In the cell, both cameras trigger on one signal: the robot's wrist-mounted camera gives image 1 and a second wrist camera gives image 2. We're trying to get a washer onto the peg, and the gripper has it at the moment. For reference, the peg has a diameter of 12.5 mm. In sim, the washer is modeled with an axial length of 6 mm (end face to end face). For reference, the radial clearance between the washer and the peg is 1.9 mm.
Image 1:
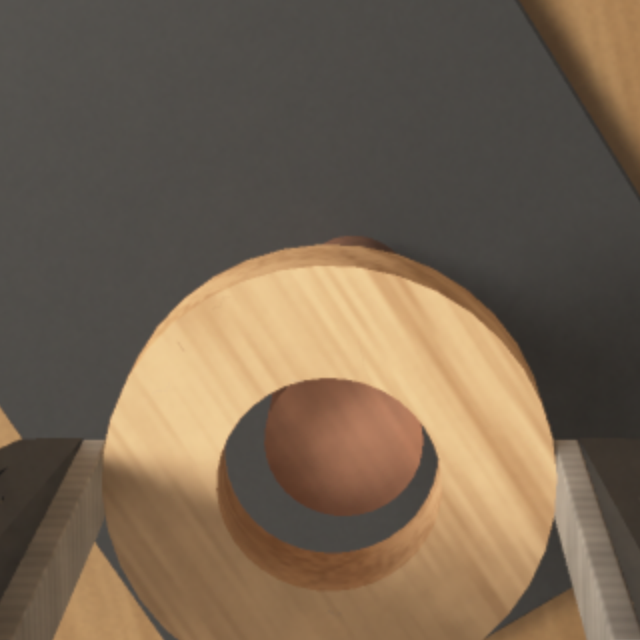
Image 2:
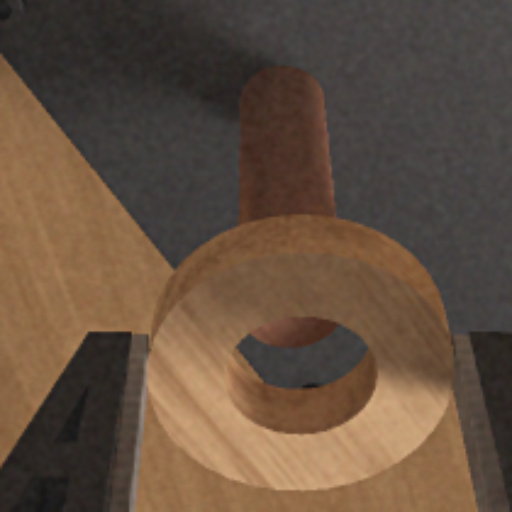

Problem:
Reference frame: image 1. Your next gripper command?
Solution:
It's lined up and straight, so slide it straight on.
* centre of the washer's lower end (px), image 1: [332, 452]
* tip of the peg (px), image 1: [343, 441]
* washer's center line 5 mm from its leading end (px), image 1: [329, 481]
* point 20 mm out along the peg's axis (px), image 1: [335, 565]
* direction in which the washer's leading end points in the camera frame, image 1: [0.00, -0.15, 0.99]
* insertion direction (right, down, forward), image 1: [0.00, -0.15, 0.99]
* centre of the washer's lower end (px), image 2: [299, 333]
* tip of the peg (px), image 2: [291, 305]
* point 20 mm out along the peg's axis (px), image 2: [298, 467]
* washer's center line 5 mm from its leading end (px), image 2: [300, 370]
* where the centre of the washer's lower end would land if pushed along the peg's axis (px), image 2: [297, 309]
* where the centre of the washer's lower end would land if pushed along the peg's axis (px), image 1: [333, 434]
